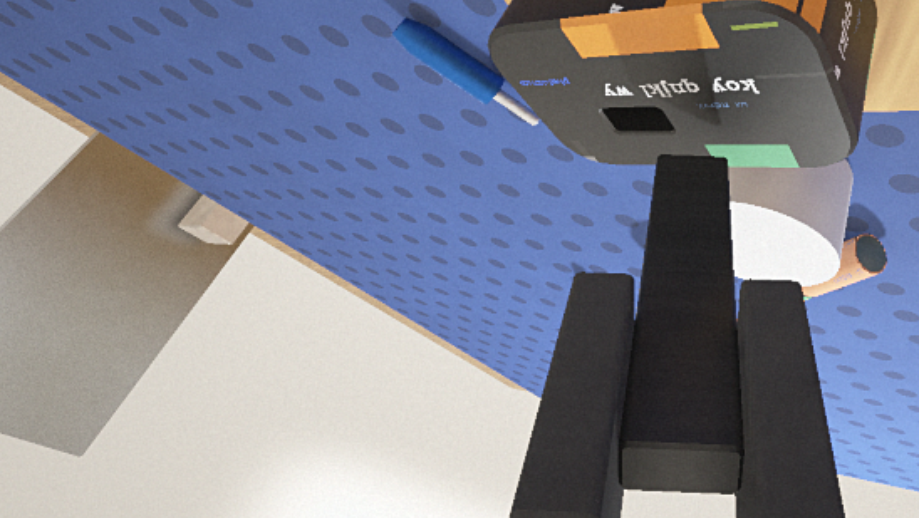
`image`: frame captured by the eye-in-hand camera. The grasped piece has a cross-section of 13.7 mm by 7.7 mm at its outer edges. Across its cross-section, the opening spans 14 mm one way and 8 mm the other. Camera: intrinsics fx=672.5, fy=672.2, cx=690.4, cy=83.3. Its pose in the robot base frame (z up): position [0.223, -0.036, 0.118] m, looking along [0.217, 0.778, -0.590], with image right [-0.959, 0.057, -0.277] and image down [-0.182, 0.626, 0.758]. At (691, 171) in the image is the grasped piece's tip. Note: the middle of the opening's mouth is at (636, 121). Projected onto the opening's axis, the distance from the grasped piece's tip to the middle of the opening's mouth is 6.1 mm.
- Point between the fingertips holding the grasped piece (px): (685, 341)
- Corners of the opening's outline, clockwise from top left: (598, 109), (658, 107), (675, 133), (616, 133)
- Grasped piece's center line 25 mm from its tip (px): (688, 253)
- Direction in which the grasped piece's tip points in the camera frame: [0.02, -0.41, 0.91]
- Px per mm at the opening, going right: 5.0
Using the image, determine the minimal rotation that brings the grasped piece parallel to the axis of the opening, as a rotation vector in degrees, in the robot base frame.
[-28, 15, 0]
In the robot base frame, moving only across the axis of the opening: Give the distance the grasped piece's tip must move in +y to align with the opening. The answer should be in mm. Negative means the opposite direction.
-4
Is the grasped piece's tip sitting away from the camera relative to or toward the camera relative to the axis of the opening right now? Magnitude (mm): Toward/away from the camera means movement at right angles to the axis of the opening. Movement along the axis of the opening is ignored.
0 mm
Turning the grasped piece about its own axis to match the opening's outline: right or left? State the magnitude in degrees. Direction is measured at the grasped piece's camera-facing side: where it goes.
21° left
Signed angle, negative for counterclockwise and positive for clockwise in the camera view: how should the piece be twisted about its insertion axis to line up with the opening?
-21°
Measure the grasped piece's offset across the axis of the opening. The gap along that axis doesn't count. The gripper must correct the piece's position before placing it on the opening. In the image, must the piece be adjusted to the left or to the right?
To the left
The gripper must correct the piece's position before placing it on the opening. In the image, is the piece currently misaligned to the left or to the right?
To the right
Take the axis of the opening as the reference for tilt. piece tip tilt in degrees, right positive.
-7
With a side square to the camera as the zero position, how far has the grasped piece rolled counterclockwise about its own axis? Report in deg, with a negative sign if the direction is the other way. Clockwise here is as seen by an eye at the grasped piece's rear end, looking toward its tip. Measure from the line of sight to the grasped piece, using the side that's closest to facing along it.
0
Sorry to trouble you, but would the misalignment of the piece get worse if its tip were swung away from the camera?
Yes
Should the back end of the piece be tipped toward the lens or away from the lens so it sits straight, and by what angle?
Away from the lens, 31°
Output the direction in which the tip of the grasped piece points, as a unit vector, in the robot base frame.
[0.25, 0.46, -0.85]
